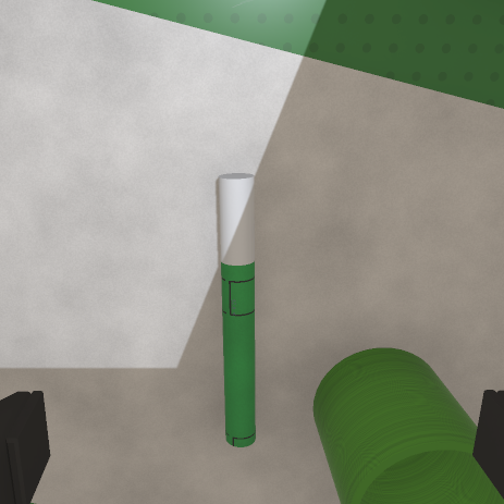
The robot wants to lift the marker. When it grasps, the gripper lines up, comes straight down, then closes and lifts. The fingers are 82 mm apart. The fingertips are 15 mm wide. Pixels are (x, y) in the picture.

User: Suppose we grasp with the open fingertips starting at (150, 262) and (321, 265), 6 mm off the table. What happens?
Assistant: It's held firmly, and lifts cleanly.
